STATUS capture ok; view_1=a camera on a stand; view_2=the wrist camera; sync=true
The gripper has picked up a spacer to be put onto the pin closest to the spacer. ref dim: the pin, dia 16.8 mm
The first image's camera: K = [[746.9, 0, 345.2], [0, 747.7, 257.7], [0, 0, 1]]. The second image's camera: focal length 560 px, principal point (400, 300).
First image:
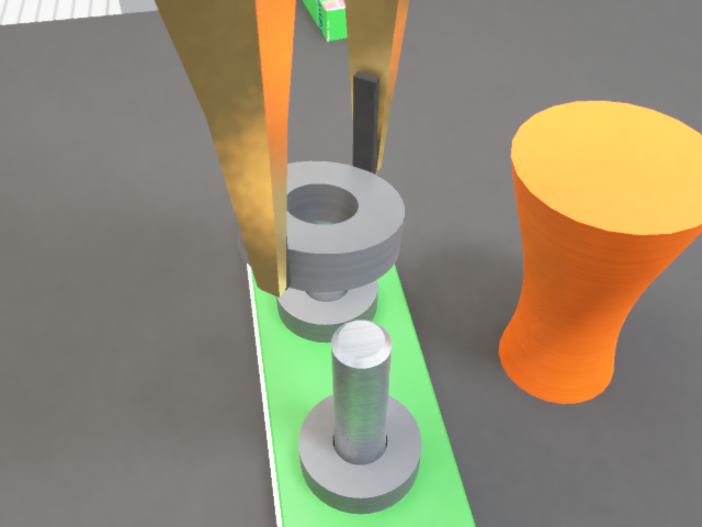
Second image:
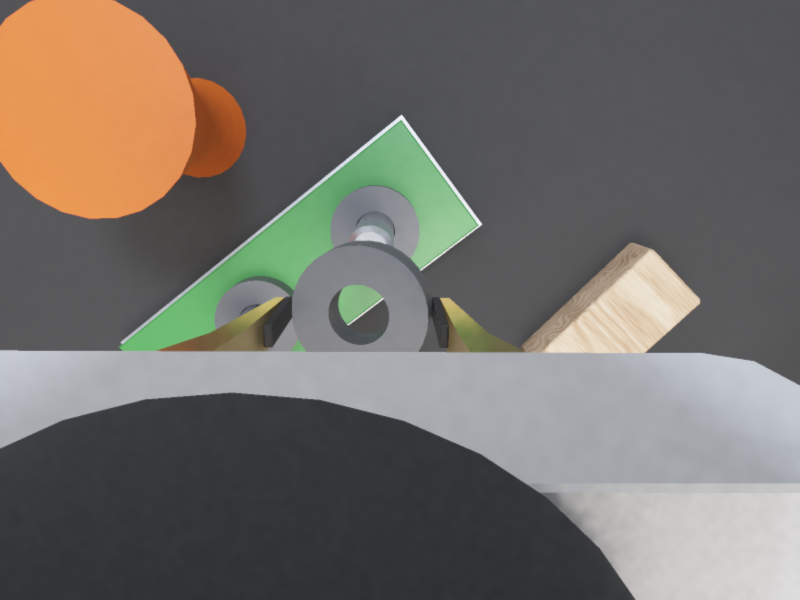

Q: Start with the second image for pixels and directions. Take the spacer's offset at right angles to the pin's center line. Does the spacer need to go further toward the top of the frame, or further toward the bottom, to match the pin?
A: Further toward the top

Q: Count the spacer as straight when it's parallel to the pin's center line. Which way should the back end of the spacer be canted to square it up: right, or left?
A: It should be canted right.

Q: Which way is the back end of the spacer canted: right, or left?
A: It's canted left.
